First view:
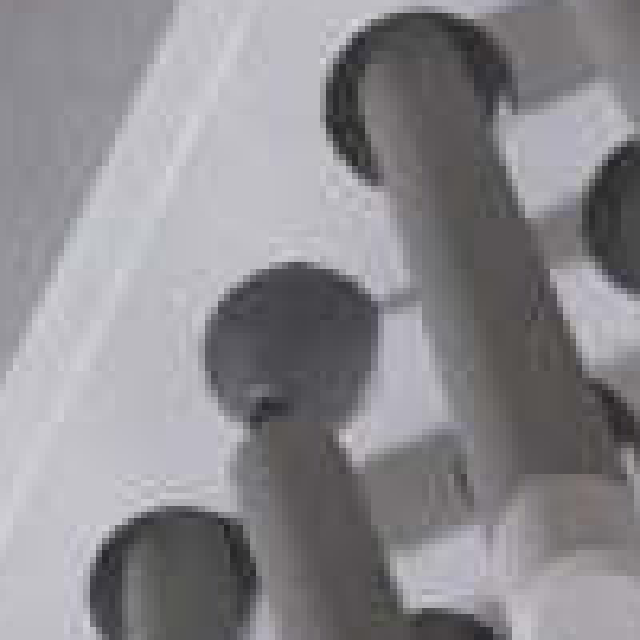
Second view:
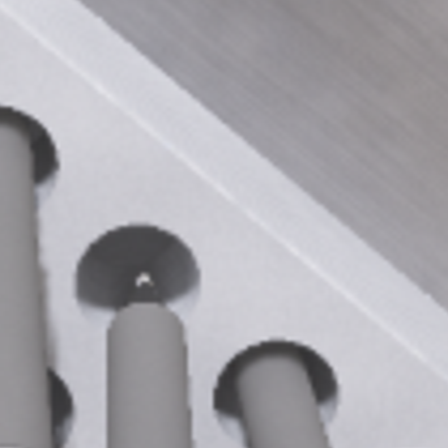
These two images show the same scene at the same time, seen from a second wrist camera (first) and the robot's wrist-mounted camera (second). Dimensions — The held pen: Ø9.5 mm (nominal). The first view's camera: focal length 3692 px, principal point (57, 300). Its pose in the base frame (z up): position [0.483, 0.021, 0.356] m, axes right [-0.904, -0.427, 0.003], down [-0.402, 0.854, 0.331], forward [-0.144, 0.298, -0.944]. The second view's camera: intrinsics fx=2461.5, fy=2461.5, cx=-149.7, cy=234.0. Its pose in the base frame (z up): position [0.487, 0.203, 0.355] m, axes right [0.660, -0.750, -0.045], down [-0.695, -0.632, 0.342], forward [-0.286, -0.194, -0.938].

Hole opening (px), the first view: (296, 353)
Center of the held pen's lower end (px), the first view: (261, 389)
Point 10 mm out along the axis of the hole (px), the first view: (304, 394)
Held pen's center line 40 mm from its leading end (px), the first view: (332, 596)
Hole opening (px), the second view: (137, 283)
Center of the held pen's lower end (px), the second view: (144, 277)
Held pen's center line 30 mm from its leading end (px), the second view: (147, 387)
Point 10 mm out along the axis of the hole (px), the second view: (142, 312)
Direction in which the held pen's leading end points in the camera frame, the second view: [0.10, -0.40, 0.91]
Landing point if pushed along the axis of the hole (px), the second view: (140, 258)
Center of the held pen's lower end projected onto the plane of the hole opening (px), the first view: (257, 360)

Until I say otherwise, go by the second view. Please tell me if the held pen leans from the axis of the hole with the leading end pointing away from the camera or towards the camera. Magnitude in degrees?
Towards, 3°

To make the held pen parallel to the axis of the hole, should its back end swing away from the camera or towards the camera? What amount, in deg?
Towards, 3°

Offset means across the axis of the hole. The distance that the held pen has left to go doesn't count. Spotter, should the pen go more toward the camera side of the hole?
No

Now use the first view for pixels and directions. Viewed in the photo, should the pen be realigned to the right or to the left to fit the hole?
Right

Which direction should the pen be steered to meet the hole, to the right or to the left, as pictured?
It should be steered to the right.

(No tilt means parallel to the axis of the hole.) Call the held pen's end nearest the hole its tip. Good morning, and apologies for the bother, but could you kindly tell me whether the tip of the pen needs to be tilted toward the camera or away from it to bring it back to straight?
Away

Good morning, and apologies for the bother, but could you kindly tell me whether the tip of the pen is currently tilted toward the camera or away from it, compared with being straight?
Toward
